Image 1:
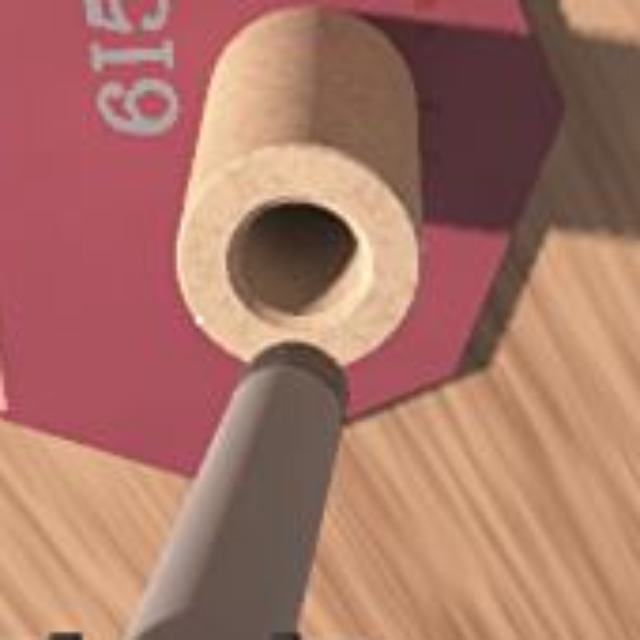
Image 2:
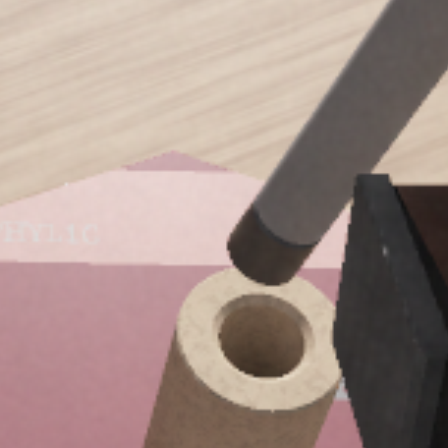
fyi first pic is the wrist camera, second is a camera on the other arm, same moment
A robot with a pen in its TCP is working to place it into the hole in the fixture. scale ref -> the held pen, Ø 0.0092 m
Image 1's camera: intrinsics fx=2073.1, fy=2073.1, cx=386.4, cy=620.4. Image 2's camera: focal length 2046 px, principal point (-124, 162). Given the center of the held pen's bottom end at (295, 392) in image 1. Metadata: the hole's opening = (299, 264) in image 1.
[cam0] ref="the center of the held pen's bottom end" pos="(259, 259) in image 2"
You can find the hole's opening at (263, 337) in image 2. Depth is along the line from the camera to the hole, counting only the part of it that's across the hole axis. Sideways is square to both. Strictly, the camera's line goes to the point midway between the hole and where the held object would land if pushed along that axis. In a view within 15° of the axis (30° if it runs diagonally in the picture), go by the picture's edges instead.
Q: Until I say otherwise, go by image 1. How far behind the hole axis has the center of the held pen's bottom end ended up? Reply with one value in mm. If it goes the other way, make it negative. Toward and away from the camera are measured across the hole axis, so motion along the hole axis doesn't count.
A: 4
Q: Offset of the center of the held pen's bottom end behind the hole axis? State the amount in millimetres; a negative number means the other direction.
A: 4
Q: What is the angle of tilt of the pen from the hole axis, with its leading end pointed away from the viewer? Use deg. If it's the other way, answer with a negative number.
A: 13
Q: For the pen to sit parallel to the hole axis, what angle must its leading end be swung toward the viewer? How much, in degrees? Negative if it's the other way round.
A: 13
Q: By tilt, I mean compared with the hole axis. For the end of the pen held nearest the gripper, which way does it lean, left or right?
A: left
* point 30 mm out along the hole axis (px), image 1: (287, 418)
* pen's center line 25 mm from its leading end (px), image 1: (267, 474)
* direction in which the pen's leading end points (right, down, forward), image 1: [0.04, -0.34, 0.94]
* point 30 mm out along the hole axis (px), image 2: (308, 204)
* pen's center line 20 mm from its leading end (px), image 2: (328, 161)
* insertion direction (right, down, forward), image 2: [-0.02, 0.59, 0.81]
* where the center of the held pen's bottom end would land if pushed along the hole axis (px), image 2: (234, 336)
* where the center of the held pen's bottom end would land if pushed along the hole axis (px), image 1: (302, 301)
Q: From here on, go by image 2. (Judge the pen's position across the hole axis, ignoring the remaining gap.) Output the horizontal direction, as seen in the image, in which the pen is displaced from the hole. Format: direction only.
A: left
